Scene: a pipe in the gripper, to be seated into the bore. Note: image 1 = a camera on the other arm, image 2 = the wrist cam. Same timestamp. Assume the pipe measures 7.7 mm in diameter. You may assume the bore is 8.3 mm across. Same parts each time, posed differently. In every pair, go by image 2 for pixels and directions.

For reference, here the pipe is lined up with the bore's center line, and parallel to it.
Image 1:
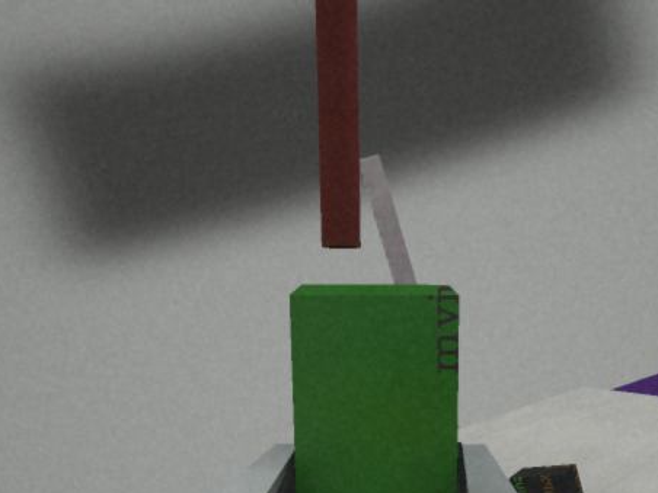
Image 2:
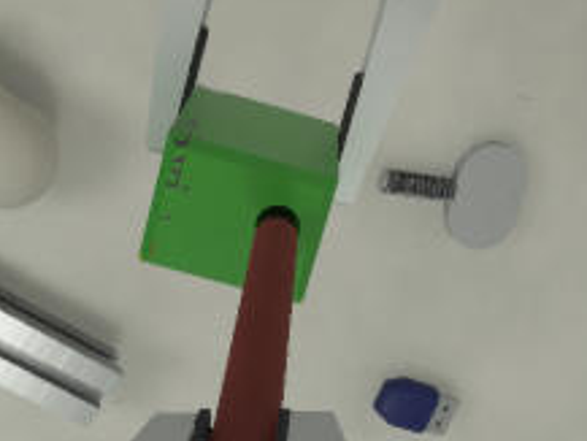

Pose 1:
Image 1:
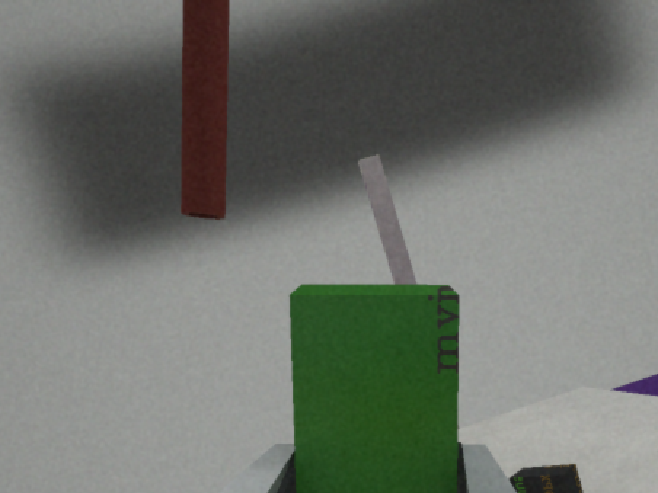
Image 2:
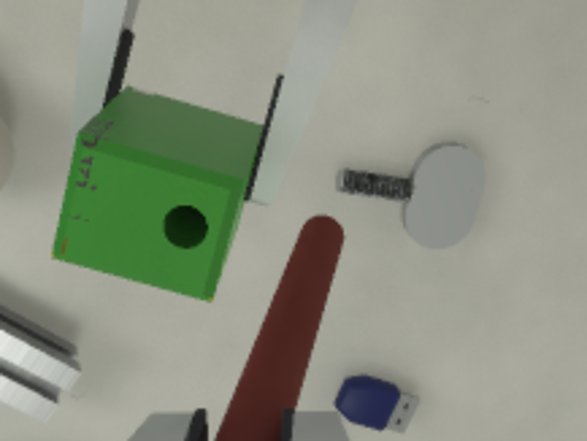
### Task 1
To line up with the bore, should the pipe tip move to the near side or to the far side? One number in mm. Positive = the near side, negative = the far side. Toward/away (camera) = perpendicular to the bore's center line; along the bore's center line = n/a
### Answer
-9.5
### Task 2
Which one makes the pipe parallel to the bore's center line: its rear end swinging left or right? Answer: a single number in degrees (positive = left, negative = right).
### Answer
-4
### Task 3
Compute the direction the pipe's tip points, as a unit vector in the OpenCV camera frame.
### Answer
[0.09, -0.37, 0.93]
